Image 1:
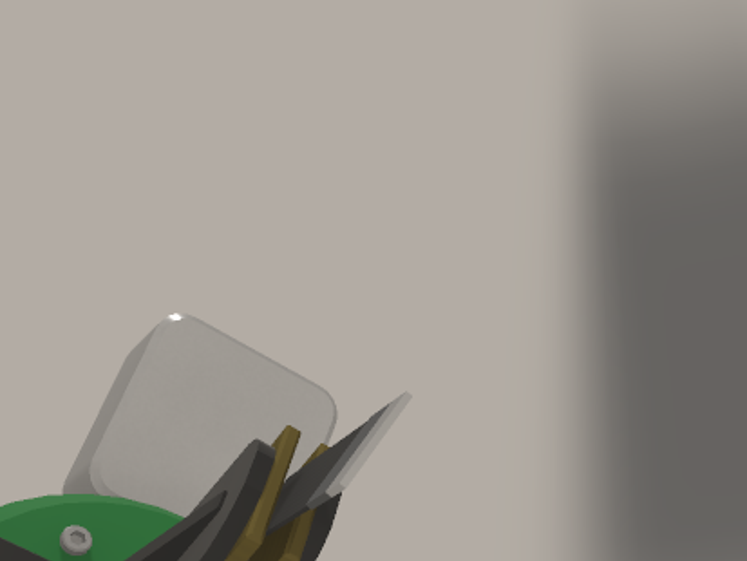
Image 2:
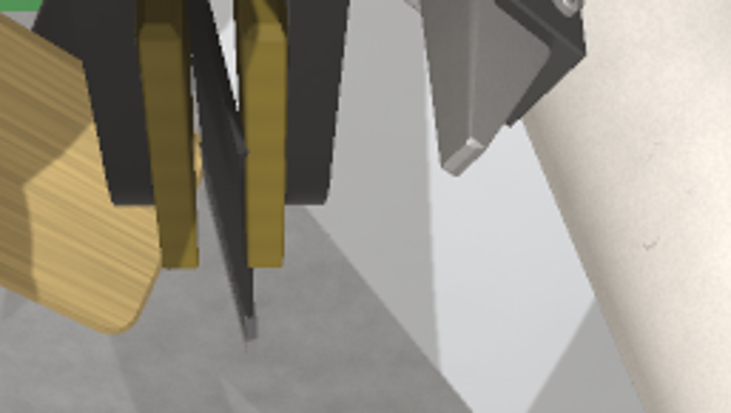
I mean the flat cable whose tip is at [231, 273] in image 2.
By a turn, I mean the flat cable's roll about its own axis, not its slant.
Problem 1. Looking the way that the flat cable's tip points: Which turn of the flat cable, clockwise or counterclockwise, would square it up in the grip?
Clockwise
